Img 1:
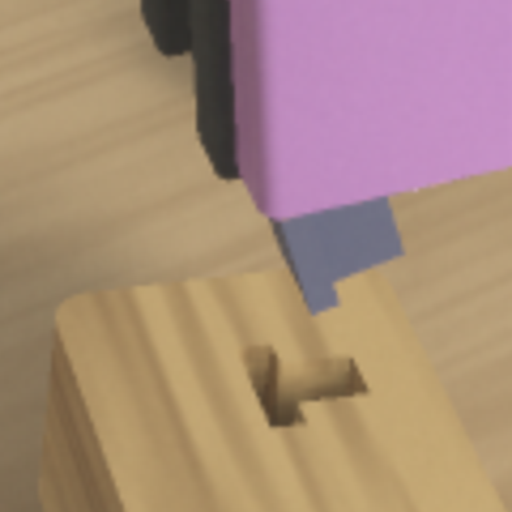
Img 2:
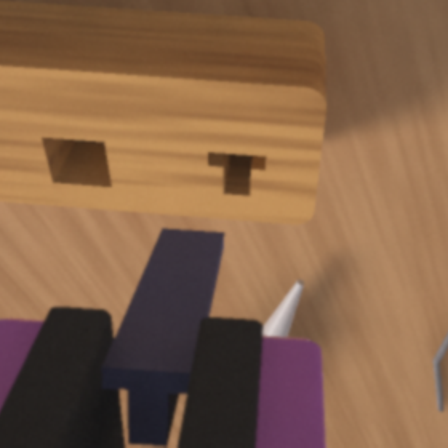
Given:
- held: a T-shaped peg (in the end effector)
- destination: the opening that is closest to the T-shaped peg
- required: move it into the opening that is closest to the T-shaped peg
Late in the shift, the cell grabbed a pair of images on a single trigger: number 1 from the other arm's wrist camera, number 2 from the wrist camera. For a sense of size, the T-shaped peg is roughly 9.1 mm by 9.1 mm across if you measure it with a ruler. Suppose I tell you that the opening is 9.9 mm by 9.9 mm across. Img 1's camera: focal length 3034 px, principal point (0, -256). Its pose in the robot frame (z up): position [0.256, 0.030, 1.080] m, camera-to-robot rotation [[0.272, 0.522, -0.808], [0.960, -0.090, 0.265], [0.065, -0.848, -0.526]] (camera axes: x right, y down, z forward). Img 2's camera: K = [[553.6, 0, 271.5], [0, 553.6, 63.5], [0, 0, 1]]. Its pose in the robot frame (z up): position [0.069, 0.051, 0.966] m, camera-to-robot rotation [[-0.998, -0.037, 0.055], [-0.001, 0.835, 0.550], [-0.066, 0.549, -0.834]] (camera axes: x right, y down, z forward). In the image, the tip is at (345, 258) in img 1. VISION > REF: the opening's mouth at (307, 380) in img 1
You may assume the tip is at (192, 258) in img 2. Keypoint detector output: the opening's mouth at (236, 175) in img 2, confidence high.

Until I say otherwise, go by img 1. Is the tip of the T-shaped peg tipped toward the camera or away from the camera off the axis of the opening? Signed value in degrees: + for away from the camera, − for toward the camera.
8
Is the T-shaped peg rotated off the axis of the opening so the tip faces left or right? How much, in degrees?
19° right
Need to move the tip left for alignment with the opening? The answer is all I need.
Yes
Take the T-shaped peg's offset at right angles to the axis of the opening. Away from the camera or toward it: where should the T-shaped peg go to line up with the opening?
Away from it
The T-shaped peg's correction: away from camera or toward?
Away from the camera.
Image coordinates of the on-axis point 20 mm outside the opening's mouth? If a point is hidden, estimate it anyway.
(335, 203)
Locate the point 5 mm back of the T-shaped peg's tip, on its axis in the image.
(332, 216)
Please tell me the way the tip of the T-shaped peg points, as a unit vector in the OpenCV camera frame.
[0.28, 0.78, 0.56]
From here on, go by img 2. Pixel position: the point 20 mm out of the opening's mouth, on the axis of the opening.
(220, 274)
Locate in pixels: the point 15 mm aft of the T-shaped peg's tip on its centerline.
(171, 328)
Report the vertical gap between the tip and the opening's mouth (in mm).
17.8
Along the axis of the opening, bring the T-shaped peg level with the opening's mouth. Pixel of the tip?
(211, 171)
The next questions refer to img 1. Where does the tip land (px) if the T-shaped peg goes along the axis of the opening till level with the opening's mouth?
(319, 417)
